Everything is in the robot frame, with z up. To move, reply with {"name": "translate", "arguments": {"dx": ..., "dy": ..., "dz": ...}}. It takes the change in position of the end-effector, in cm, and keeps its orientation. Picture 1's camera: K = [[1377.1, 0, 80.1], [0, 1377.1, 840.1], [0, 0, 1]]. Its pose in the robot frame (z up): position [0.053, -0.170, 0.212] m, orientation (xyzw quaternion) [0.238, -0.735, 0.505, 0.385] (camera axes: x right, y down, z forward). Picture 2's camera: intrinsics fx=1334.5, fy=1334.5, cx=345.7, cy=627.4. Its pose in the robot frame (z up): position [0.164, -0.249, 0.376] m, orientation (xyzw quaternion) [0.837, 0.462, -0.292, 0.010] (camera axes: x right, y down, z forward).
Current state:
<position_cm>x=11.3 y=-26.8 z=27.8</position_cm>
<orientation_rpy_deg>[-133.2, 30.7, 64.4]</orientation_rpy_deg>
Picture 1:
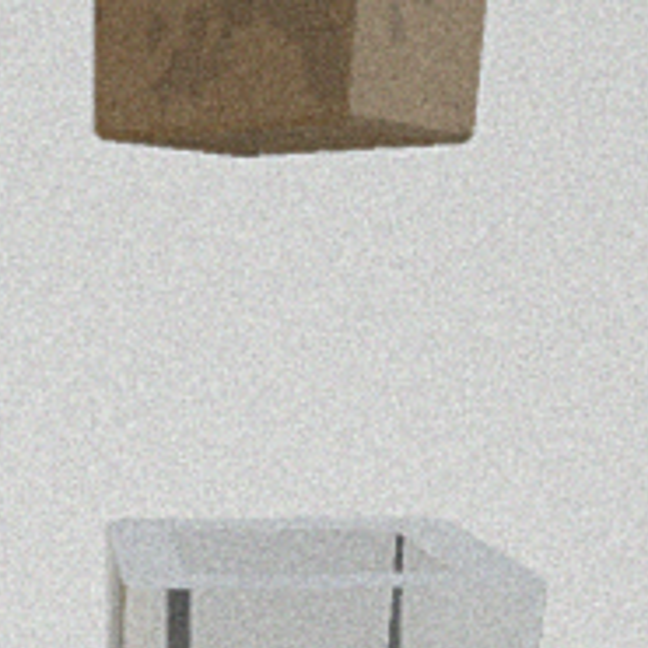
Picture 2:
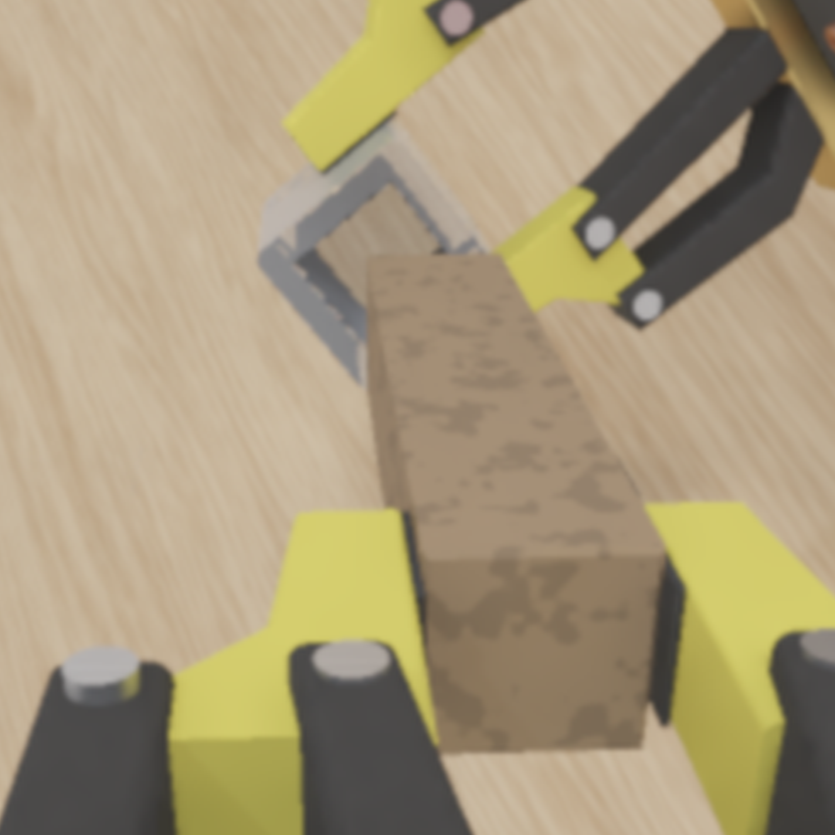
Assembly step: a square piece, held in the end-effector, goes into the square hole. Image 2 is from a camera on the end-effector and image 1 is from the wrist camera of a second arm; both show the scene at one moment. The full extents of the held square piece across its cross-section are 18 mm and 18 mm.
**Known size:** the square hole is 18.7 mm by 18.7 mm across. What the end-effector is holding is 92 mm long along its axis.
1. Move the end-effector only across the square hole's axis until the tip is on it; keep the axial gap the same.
{"name": "translate", "arguments": {"dx": -0.2, "dy": -0.4, "dz": 0.3}}
